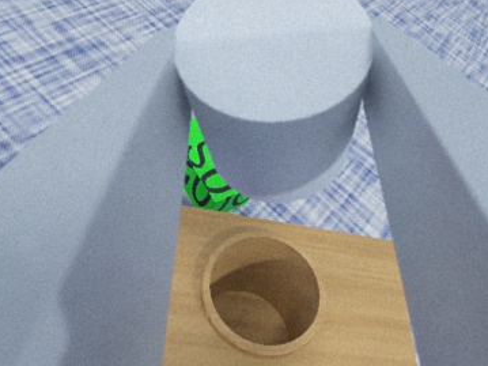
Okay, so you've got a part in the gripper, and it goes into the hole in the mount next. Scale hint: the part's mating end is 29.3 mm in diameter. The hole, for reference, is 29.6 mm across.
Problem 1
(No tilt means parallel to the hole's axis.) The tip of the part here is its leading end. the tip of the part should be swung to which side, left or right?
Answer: left
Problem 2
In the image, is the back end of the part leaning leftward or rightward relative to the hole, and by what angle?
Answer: Leftward, 12°
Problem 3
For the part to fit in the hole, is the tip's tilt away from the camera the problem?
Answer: Yes
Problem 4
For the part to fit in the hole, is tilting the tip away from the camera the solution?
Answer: No
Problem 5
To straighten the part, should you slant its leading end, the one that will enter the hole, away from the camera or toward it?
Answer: toward
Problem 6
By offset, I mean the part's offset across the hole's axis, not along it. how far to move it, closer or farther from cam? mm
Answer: farther, 7.2 mm
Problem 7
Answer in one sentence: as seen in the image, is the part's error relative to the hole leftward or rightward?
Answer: Its error is leftward.
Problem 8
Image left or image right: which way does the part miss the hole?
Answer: Image left
